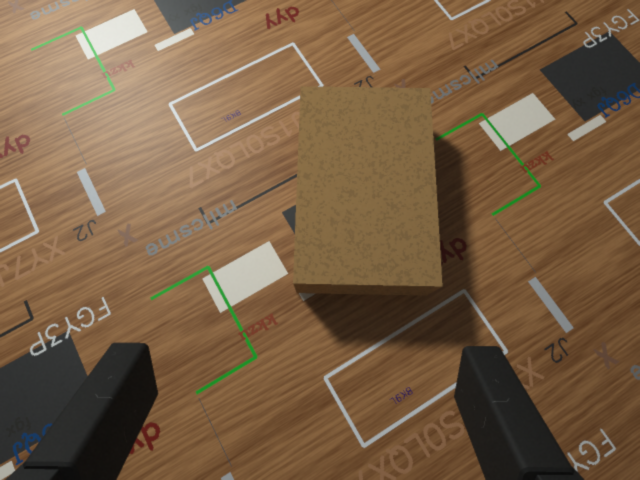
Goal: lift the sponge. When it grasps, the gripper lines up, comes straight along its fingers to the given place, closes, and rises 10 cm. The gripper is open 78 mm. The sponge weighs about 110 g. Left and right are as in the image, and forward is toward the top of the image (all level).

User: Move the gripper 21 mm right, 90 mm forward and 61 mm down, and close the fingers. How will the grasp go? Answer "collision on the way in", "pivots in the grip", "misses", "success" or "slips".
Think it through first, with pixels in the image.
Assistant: Open fingertips: (273, 160) and (443, 161)
Their height above the table: 14 mm
Way in: clear.
The fingers overlap it by 21 mm from their tips.
Width at the pads: 58 mm
Once gripped, the pads press on it head-on.
Weight: about 110 g
Center of mass: (363, 190)
The pads can hold that.
Answer: success

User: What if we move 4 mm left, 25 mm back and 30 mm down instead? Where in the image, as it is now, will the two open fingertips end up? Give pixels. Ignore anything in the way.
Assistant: (171, 449) and (421, 452)

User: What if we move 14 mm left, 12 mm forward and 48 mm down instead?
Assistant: (170, 333) and (377, 335)

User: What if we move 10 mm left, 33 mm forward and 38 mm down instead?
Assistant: (178, 273) and (390, 275)
